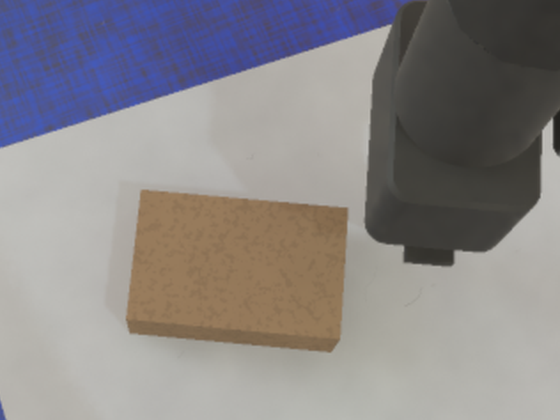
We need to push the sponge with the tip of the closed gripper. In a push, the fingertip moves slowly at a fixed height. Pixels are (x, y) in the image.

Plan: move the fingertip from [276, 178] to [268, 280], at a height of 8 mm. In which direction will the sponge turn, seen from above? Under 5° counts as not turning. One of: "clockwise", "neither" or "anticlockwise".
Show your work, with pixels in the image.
In the image, it goes mostly down.
The center of mass is at [237, 271]. Projected to the push's height, it's at [236, 275].
The push's line passes right of the center of mass.
Pushing down, right of the center of mass, turns it clockwise.
Answer: clockwise
